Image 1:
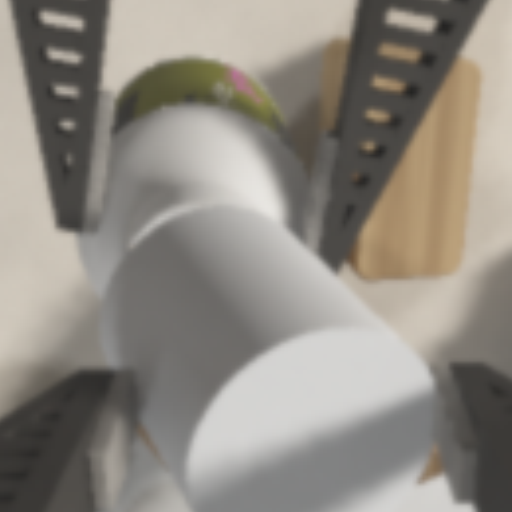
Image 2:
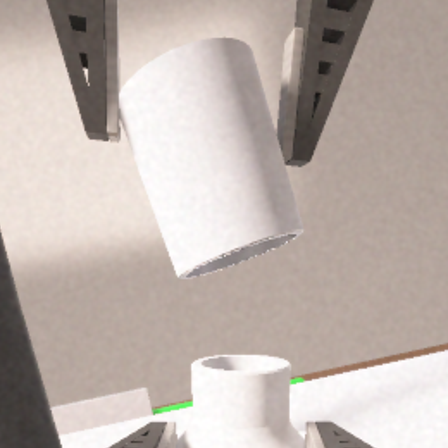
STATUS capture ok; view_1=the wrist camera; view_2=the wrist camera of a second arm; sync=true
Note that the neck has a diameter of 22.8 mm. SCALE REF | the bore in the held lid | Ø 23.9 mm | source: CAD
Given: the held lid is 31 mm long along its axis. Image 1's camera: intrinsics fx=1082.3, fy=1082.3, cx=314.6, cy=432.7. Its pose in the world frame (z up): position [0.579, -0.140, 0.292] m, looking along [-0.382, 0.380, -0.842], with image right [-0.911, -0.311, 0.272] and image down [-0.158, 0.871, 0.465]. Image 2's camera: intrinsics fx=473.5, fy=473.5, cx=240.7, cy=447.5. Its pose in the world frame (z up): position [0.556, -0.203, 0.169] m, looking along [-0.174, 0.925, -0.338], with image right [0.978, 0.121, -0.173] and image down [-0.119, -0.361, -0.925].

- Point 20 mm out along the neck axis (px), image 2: (241, 269)
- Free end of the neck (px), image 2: (241, 362)
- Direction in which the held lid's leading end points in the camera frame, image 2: [0.33, 0.91, 0.27]
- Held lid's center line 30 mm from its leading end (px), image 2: (188, 95)
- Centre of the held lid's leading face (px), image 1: (210, 312)
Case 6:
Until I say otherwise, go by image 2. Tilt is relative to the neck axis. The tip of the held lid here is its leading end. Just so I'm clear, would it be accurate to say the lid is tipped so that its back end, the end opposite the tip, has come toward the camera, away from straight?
No
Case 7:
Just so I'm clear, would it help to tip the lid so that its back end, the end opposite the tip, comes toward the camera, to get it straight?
Yes
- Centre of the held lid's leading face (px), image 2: (240, 256)
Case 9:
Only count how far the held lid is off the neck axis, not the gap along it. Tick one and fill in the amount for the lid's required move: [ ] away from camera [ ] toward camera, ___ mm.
Away from camera, 3.9 mm
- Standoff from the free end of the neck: 22.5 mm
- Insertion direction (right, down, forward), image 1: [-0.11, -0.44, 0.89]
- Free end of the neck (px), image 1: (201, 283)
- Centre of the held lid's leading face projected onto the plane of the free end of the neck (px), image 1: (206, 256)
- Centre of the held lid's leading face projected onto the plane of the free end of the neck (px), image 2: (240, 365)
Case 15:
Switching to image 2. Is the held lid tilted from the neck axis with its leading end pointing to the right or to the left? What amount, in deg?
Right, 19°
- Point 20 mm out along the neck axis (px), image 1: (203, 334)
